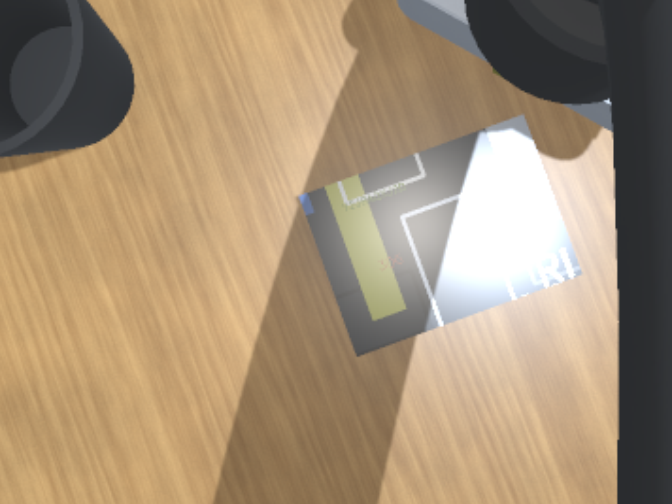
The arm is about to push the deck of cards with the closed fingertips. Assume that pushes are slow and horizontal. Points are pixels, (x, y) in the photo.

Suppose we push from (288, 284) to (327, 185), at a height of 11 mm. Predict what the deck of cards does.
It slides, and turns clockwise by about 25° (seen from above).

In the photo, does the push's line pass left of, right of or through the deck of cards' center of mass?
Left of it

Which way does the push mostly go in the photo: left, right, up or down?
up
